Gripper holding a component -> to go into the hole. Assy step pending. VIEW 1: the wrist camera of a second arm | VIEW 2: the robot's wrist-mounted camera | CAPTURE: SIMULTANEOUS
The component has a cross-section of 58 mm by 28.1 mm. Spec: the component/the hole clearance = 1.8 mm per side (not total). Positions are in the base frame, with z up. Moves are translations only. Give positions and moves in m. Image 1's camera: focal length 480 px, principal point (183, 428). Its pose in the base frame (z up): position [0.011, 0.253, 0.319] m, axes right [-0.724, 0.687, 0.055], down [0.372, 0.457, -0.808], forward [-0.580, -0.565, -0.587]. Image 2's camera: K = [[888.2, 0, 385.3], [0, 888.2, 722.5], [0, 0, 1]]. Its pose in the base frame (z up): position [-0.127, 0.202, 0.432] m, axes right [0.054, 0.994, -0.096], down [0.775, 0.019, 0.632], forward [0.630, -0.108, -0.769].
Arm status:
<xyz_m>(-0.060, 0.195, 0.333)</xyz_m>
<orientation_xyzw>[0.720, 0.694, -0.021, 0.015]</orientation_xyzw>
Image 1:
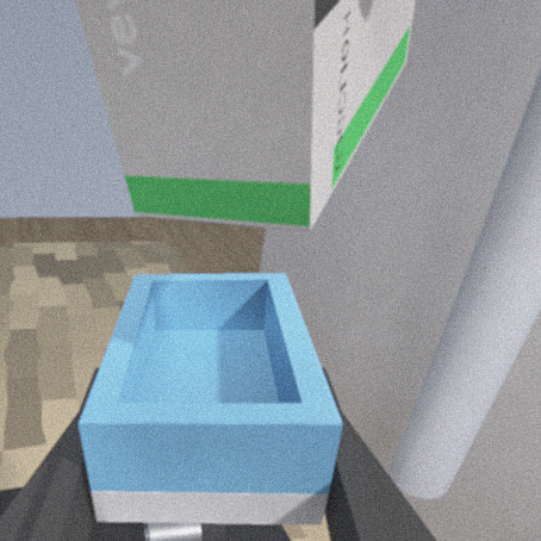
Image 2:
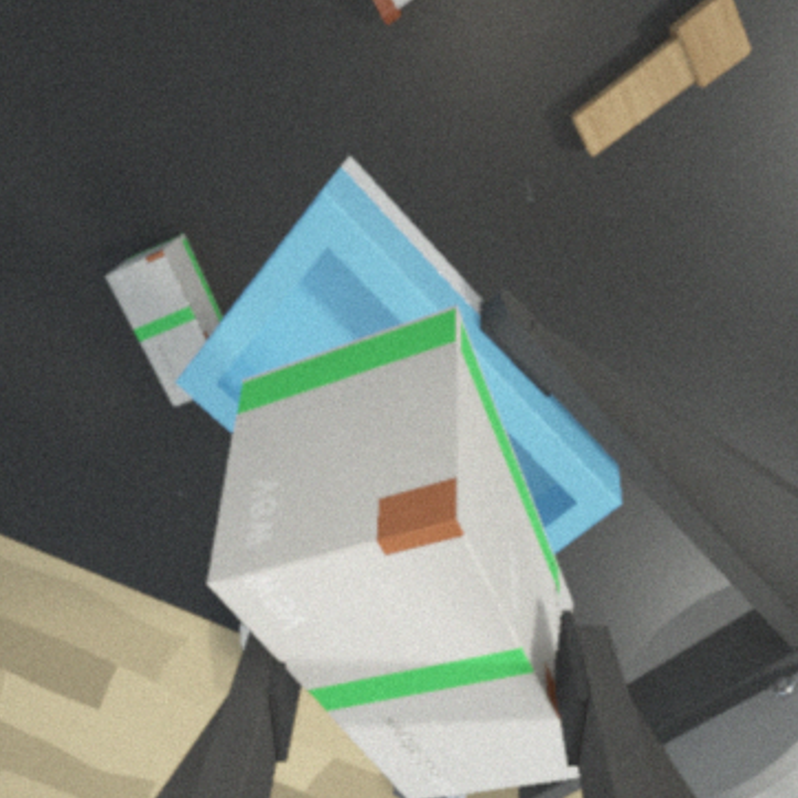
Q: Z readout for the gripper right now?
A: 0.333
